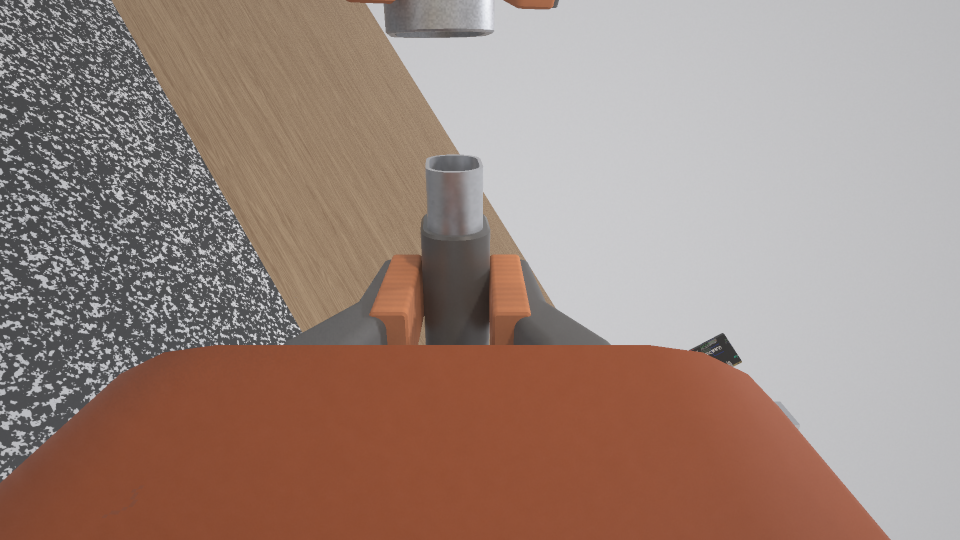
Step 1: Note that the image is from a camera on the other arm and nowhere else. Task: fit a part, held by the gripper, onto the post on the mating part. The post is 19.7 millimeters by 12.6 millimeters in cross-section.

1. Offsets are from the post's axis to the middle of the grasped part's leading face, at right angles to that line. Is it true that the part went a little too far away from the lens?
No
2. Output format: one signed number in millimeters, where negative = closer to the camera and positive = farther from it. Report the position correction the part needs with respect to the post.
22.0
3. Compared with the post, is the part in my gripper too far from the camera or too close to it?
It's too close to the camera.
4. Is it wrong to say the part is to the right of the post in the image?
Yes
